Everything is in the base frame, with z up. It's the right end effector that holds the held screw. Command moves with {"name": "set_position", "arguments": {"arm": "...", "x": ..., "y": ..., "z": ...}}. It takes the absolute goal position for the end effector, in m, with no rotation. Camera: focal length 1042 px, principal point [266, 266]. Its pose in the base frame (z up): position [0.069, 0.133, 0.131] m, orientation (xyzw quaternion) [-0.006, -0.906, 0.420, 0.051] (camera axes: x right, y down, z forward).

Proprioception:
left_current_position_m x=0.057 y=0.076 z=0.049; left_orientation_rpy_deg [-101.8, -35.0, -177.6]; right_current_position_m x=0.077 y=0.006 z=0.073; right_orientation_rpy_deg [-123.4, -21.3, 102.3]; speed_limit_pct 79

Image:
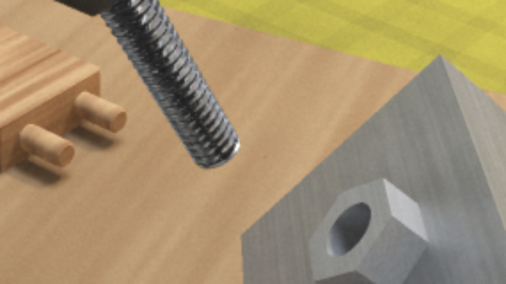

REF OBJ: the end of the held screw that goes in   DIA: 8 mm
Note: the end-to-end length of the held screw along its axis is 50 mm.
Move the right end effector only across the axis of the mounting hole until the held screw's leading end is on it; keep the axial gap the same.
{"name": "set_position", "arguments": {"arm": "right", "x": 0.068, "y": 0.032, "z": 0.085}}
